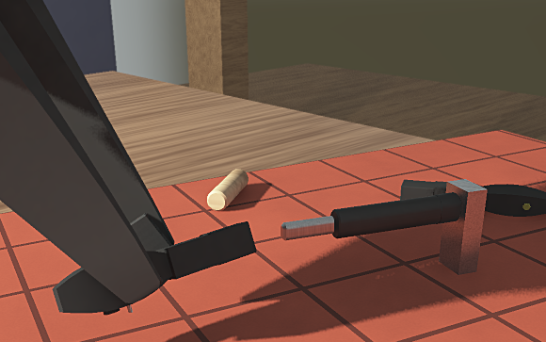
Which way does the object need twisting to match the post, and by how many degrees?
Clockwise, 24°

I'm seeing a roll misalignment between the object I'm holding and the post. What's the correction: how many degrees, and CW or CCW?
24° CW

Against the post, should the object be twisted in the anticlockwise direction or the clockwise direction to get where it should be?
clockwise

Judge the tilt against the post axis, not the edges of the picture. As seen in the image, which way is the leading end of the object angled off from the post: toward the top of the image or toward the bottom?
top

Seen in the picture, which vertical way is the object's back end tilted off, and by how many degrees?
Down, 9°

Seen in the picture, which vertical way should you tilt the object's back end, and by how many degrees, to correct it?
Up, 9°

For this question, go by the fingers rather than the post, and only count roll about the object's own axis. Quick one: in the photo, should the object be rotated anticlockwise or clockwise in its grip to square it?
It should be rotated clockwise in its grip.

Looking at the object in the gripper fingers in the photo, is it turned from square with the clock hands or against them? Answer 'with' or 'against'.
against

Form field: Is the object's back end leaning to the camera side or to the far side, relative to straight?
The back end leans 14° to the camera side.

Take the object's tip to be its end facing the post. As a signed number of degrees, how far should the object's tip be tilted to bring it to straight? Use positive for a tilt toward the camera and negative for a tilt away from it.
+14°
